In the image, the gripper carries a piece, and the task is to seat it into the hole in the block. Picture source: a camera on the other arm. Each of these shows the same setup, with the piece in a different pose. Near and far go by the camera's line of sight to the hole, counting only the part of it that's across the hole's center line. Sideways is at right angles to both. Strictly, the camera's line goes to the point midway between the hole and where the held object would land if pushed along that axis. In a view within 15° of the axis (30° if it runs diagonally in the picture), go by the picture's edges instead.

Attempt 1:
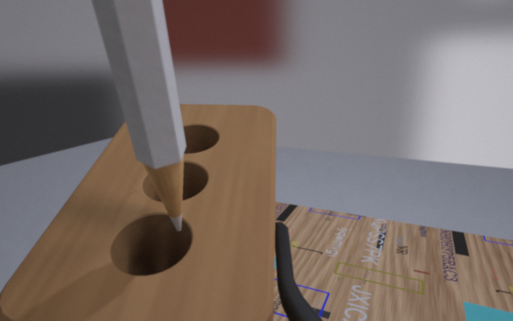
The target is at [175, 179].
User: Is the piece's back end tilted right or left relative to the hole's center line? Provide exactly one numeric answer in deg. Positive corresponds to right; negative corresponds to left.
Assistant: -1.0
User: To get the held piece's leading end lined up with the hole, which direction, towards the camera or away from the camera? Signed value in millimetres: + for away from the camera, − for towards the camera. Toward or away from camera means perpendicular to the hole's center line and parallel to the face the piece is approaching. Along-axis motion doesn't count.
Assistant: 16.4
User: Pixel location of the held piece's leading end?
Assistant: [179, 229]
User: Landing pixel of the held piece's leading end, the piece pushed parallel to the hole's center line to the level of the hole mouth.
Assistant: [179, 231]

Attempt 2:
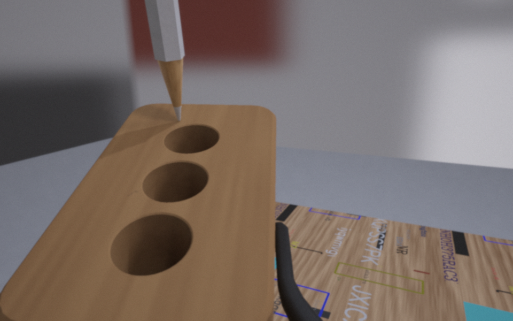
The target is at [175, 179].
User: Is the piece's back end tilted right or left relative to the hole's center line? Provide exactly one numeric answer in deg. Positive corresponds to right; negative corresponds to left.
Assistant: 0.4
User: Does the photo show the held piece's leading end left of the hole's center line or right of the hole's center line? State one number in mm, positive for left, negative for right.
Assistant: -3.5
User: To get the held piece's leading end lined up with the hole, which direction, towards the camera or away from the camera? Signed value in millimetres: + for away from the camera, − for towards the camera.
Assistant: -27.9
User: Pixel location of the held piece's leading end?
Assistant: [179, 120]
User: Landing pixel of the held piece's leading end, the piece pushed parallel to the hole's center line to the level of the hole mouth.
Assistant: [179, 121]

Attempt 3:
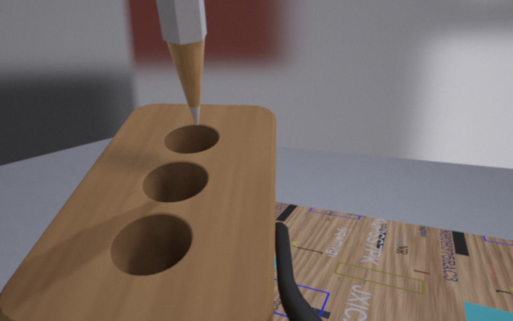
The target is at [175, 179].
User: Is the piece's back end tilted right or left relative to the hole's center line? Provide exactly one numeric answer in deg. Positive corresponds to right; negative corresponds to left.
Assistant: -0.5
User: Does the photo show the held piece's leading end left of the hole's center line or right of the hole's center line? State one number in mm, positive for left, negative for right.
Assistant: -6.4
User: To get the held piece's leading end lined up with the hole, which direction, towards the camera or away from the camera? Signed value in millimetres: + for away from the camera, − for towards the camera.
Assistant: 0.0
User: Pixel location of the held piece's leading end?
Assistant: [196, 123]
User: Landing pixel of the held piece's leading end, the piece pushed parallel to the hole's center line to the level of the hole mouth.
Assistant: [202, 175]

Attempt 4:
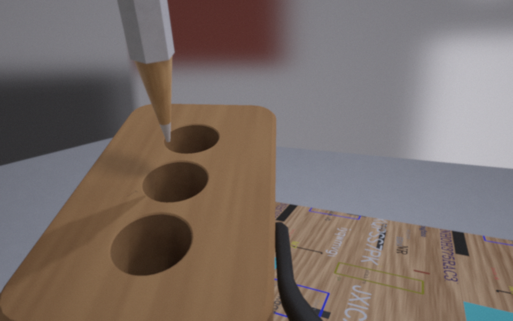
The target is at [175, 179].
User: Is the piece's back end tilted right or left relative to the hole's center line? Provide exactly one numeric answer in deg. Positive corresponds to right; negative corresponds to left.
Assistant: 0.0
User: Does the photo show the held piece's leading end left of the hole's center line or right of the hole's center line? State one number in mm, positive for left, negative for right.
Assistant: 0.0
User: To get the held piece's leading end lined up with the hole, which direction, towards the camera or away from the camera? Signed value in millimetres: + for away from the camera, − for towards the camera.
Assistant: 0.0
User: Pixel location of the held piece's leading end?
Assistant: [168, 141]
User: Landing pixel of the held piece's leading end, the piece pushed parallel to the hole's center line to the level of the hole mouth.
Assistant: [175, 179]

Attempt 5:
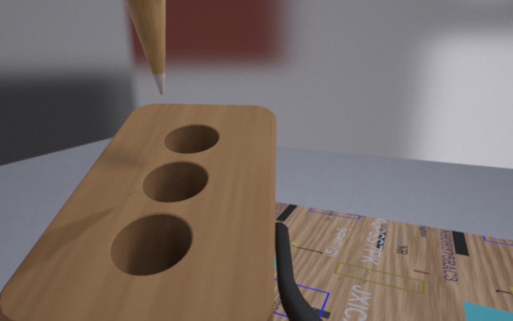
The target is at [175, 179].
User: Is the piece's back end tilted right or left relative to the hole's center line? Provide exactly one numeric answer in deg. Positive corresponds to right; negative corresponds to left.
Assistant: 0.0
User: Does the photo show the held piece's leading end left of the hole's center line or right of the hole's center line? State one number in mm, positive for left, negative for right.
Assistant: -0.5
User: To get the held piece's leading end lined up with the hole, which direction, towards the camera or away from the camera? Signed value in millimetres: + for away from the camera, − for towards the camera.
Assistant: -1.7
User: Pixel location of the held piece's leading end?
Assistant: [162, 94]
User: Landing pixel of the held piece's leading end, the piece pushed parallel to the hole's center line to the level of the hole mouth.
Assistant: [176, 175]

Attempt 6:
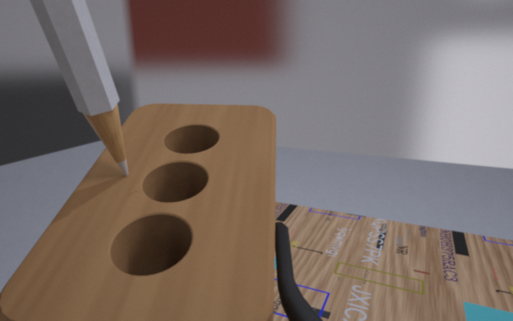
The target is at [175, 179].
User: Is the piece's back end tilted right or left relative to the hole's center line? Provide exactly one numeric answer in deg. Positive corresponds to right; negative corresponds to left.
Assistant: -4.2
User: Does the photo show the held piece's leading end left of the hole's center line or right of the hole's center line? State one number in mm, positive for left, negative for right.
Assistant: 10.4
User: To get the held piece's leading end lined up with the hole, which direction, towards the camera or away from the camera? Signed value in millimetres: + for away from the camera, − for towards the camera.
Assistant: -5.9
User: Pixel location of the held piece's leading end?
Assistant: [126, 174]
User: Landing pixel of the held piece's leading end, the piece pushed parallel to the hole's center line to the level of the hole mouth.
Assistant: [126, 175]

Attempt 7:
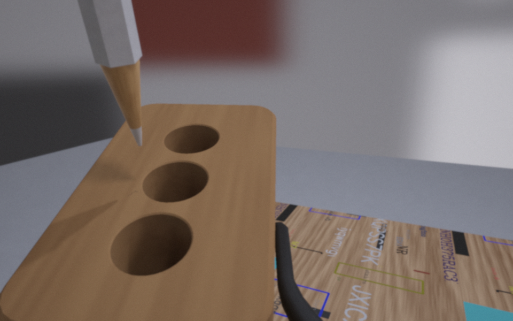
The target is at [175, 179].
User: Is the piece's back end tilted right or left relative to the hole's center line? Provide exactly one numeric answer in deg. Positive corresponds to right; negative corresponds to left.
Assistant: -0.1
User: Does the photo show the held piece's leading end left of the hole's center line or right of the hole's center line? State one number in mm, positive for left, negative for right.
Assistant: 5.9
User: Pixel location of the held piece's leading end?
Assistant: [139, 145]
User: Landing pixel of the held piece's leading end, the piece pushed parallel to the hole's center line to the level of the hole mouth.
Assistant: [149, 184]

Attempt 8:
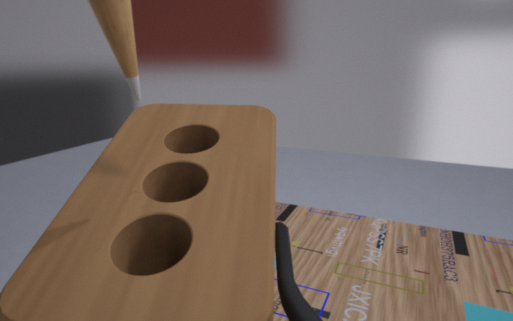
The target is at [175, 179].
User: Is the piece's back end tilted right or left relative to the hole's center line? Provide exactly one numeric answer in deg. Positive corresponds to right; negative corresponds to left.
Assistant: -3.7
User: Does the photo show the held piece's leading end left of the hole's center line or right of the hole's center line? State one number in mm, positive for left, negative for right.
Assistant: 4.1
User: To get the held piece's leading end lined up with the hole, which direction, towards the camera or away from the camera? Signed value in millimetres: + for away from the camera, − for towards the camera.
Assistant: 0.1
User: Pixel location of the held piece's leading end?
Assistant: [138, 99]
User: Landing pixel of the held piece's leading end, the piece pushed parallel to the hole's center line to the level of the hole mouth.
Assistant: [157, 183]
